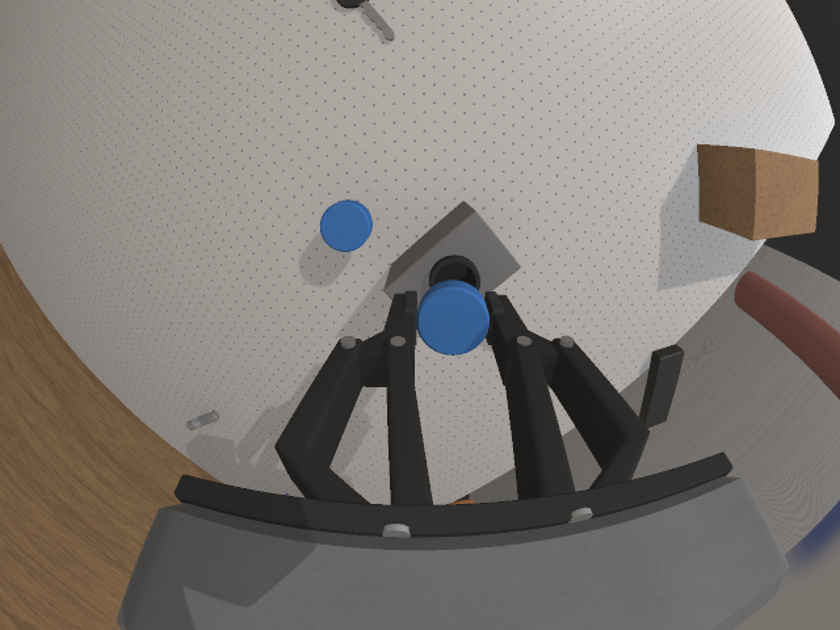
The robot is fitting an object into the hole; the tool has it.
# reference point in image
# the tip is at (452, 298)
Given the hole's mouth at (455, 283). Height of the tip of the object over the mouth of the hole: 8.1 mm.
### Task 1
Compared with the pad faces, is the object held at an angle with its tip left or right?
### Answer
Right
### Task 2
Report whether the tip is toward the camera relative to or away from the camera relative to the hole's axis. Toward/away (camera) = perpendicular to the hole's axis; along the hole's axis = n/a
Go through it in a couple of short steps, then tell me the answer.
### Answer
Tip at (452, 298), hole at (455, 283)
Gap along the axis ≈ 8.1 mm
Pushed straight in, it lands at (451, 291)
Its miss has a component of 7.5 px away from the camera
Scale that way ≈ 1.97 px/mm
Offset = 7.5 / 1.97 = 3.8 mm
=> Away
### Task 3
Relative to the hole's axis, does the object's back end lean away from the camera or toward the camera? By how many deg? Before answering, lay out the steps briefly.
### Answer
Tip at (452, 298)
30 mm back along its center line: (452, 322)
If it were straight, that would be at (459, 329)
The difference has a component of 7.8 px toward the camera
At about 2.4 px/mm, that's 7.8 / 2.4 = 3.2 mm
Its back end leans asin(3.2 / 30) = 6° that way, so its tip points away from the camera
=> Toward, 6°
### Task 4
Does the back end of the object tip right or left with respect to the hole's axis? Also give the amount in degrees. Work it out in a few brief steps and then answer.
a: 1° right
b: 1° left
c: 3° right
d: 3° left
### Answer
Tip at (452, 298)
30 mm back along its center line: (452, 322)
If it were straight, that would be at (459, 329)
The difference has a component of 5.0 px left
At about 2.71 px/mm, that's 5.0 / 2.71 = 1.8 mm
Its back end leans asin(1.8 / 30) = 3° that way, so its tip points right
=> d
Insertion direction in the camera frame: [0.01, -0.43, 0.90]
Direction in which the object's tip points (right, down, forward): [0.09, -0.34, 0.93]
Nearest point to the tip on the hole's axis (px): (456, 289)
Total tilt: 7°
